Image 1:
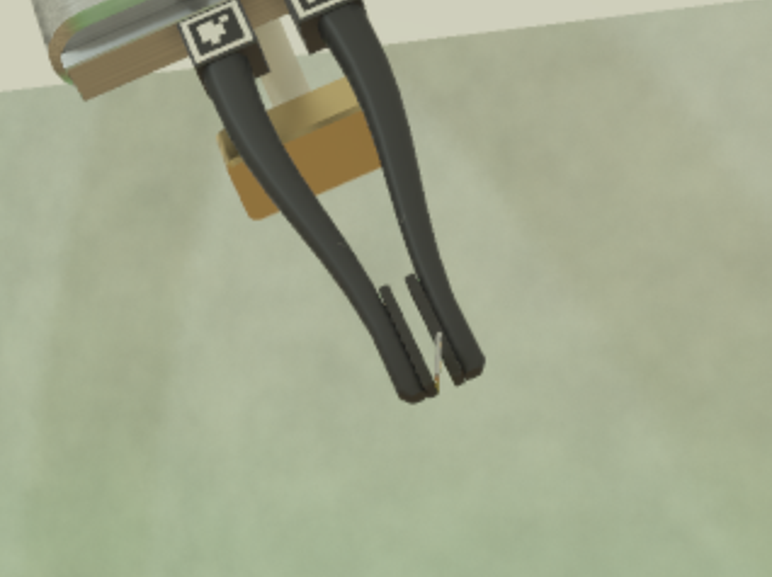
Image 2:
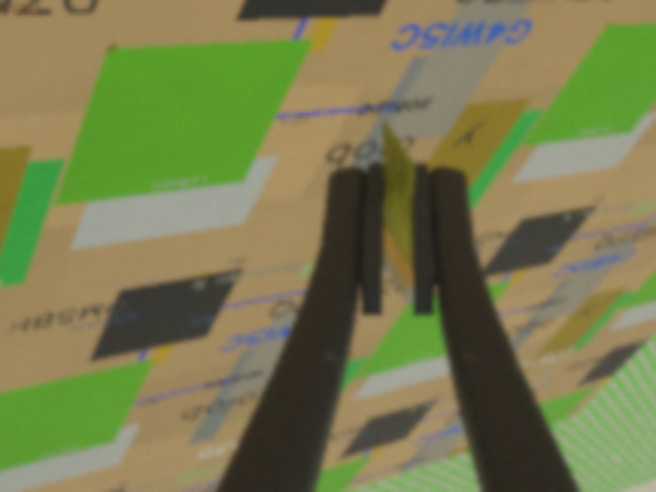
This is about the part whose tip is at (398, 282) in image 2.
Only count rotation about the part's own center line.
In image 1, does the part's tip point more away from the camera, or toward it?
Toward
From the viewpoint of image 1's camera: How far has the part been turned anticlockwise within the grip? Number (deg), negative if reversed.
-27.4
